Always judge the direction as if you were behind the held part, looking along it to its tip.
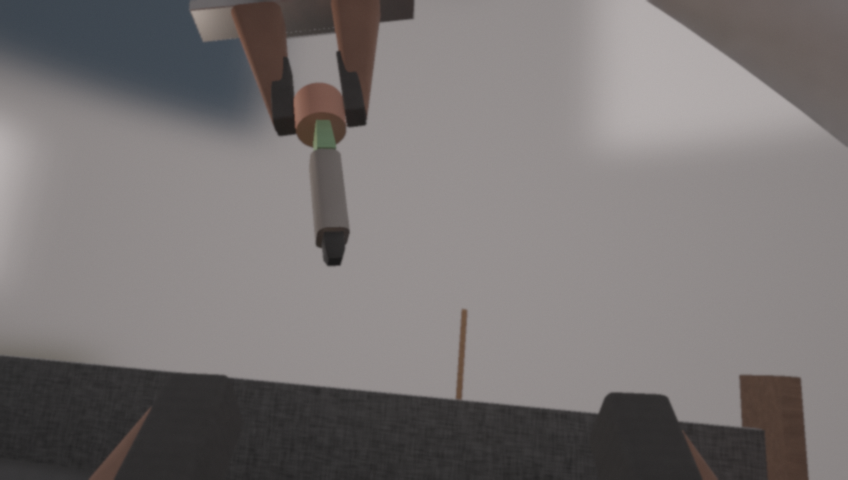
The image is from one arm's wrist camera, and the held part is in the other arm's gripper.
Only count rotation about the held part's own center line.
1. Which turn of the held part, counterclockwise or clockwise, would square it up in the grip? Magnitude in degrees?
Clockwise, 13 degrees
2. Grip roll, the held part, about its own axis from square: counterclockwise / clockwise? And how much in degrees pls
Counterclockwise, 13 degrees
